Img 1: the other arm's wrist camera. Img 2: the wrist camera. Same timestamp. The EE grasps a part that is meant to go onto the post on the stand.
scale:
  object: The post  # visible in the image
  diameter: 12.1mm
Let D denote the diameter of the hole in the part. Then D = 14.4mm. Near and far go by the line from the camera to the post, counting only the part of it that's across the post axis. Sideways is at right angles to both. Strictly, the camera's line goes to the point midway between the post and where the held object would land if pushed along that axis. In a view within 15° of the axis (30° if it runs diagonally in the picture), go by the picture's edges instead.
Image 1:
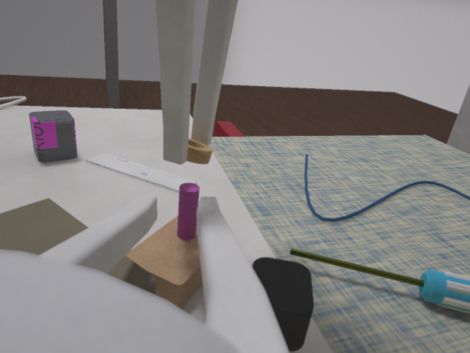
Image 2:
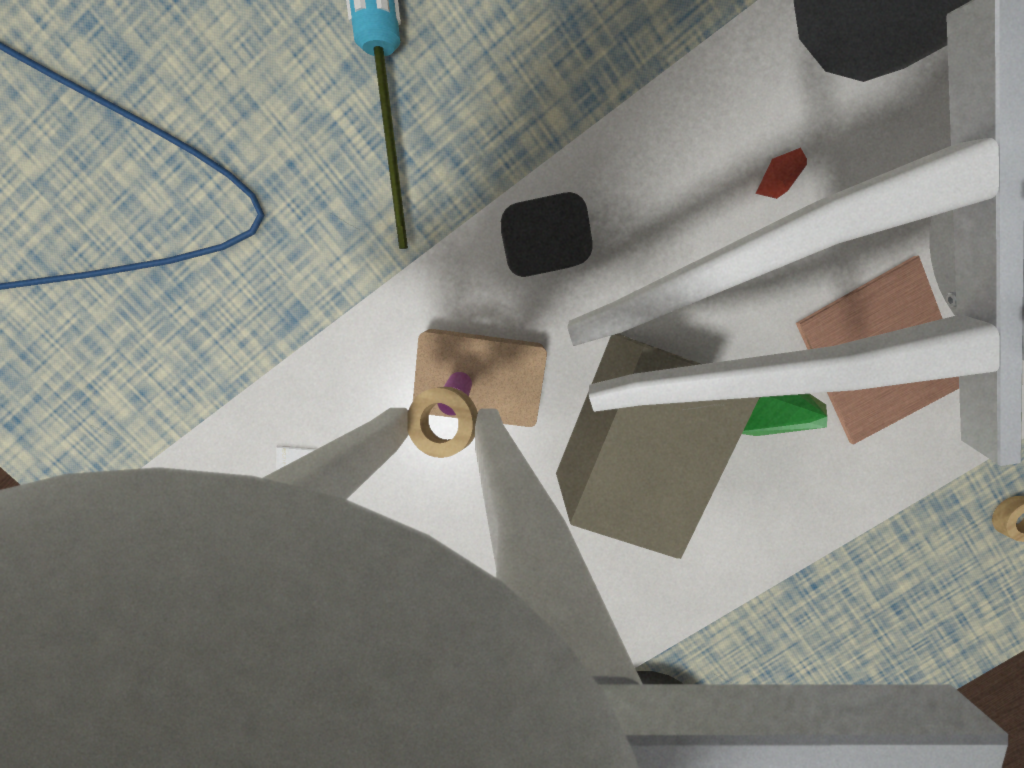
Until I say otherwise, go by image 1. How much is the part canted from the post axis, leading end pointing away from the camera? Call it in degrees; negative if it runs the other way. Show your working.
If it were straight, the part would be seen about 67° from end-on
It's seen about 77° from end-on
Its back end leans 77 - 67 = 10° away from the camera, so its leading end points toward the camera
Final answer: -10
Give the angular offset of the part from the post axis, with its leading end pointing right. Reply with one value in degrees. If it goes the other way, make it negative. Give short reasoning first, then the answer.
Leading end at [188, 156]
10 mm back along its center line: [193, 139]
If it were straight, that would be at [189, 139]
The difference has a component of 4.1 px right
At about 1.78 px/mm, that's 4.1 / 1.78 = 2.3 mm
Its back end leans asin(2.3 / 10) = 13° that way, so its leading end points left
Final answer: -13
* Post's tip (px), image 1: [189, 187]
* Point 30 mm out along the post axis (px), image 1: [192, 140]
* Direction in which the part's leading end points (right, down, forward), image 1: [-0.32, 0.91, 0.24]
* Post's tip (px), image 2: [451, 401]
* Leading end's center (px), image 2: [446, 420]
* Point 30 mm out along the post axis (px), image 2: [441, 423]
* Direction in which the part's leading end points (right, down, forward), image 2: [0.22, -0.06, 0.97]
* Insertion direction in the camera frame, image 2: [-0.02, -0.21, 0.98]
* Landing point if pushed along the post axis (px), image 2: [452, 406]
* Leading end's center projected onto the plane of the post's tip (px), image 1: [186, 186]
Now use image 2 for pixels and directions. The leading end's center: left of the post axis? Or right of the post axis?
Right
